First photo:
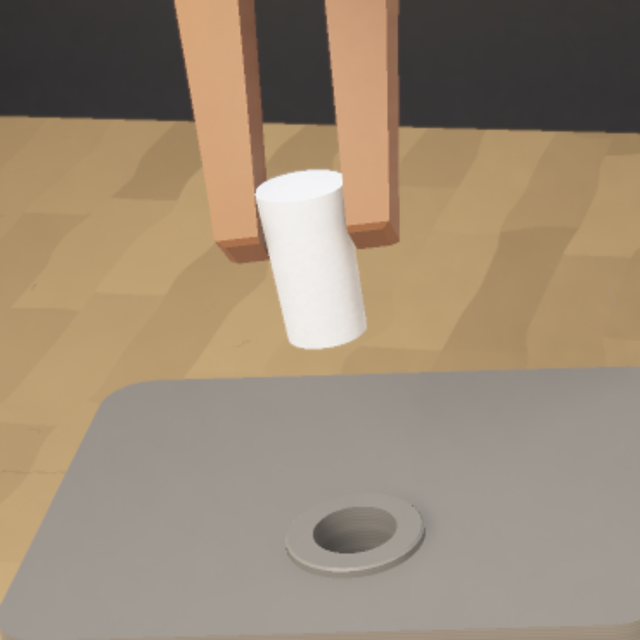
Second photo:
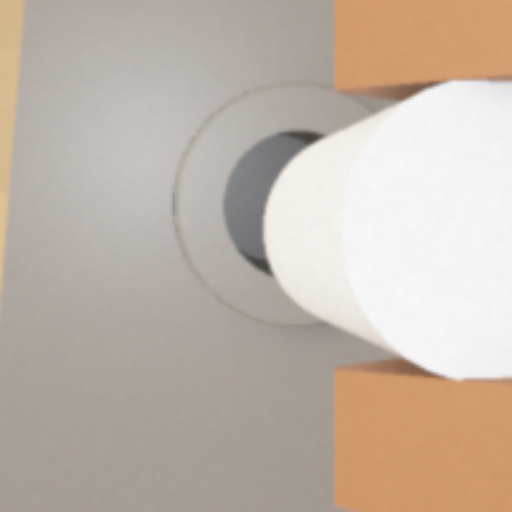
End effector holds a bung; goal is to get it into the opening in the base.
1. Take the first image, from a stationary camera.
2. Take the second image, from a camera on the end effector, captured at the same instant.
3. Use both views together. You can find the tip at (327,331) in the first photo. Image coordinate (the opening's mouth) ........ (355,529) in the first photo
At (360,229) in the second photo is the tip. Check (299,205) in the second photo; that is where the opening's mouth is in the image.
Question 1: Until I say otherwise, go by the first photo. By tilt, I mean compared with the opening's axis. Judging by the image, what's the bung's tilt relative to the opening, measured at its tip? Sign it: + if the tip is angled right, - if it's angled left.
3°

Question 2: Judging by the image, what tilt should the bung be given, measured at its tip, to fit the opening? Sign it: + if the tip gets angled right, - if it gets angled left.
-3°

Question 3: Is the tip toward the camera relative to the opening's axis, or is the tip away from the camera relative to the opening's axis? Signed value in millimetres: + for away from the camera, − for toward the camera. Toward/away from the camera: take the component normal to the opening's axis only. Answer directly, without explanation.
-0.5

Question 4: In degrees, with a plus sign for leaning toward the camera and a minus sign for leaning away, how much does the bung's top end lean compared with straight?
-5°

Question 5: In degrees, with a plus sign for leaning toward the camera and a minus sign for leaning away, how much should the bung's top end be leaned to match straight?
+5°
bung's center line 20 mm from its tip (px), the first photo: (304,207)
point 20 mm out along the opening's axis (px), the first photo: (340,421)
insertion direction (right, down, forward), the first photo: [0.04, 0.88, 0.48]
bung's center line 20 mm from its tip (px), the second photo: (464,229)
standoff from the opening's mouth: 35.9 mm
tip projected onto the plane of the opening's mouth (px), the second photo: (294,205)
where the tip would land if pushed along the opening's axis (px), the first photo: (354,531)

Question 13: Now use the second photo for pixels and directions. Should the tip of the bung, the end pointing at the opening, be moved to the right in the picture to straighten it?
Yes
